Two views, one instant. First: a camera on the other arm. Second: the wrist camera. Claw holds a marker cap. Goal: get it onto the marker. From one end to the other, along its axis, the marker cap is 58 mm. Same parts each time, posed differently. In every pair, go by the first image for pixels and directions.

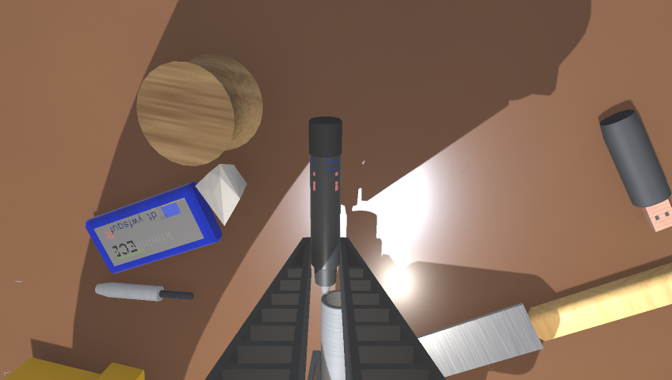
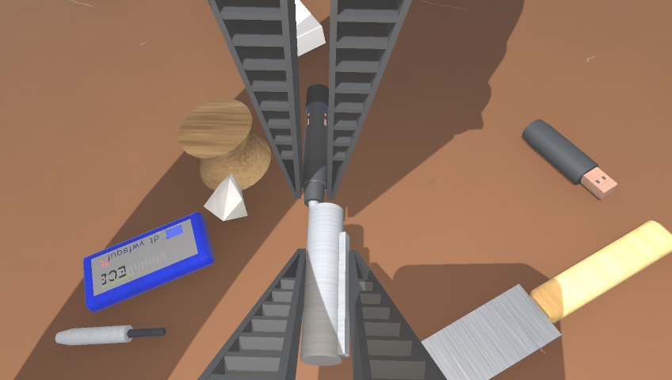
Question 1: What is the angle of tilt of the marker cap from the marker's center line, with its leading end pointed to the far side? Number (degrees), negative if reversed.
2
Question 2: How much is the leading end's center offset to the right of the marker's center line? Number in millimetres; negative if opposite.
5
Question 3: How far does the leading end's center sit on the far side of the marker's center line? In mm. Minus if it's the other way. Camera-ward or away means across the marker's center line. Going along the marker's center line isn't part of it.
-3
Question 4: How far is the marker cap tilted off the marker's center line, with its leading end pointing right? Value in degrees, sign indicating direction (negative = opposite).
0
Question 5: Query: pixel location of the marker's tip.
[325, 292]
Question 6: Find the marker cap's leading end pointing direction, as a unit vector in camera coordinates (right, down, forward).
[0.01, -0.95, -0.32]

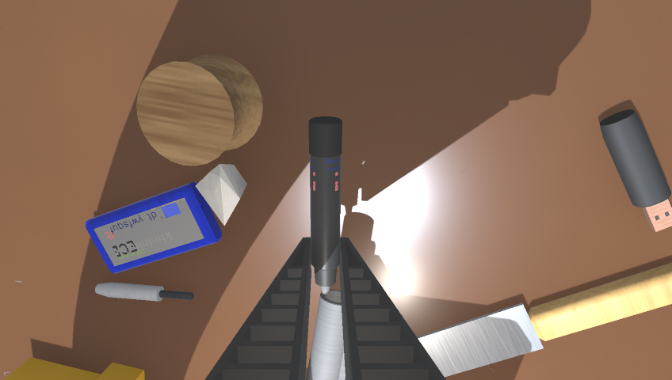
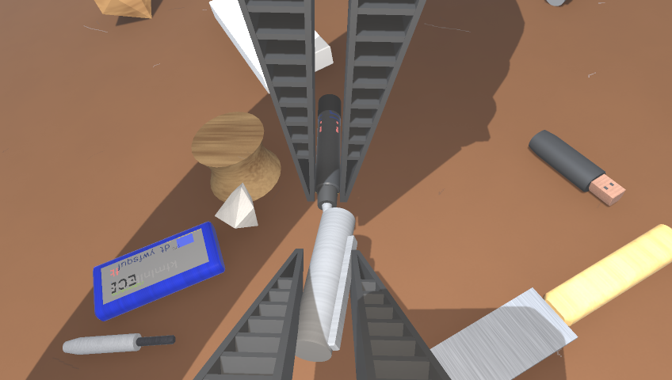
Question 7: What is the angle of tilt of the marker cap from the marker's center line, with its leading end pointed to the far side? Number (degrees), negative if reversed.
9
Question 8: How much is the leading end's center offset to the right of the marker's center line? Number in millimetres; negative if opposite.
5
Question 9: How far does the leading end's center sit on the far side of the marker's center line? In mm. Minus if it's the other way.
0
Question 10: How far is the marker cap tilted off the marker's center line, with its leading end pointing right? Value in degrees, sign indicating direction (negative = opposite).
9
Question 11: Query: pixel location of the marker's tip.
[325, 292]
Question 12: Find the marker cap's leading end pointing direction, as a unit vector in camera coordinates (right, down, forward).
[0.15, -0.97, -0.21]

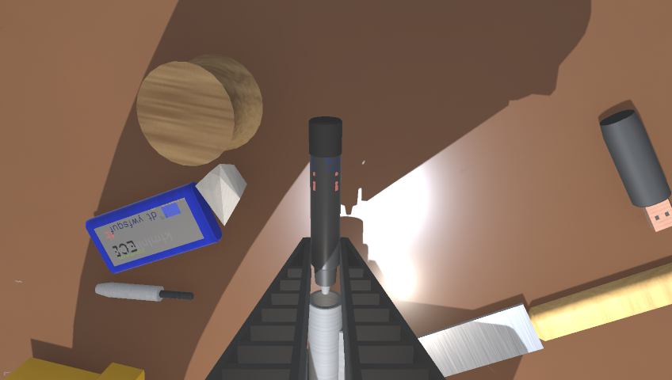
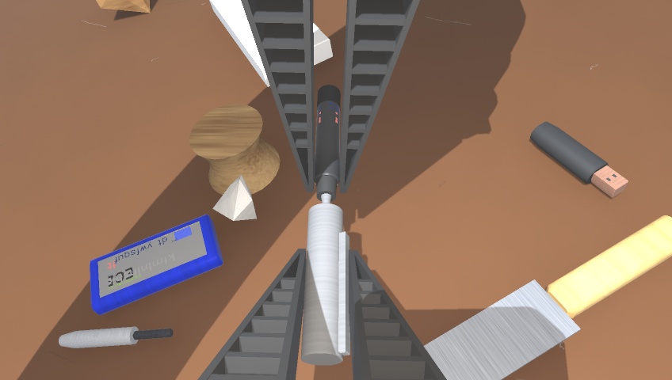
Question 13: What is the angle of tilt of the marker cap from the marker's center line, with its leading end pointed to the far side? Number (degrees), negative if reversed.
0
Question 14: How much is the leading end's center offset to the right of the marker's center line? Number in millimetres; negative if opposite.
0
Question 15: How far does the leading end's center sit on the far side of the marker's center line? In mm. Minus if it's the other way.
0
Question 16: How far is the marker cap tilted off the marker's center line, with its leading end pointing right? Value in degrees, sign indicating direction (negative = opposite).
0
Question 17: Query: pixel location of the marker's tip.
[325, 292]
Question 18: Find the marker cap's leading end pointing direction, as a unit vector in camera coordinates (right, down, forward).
[0.00, -0.93, -0.36]
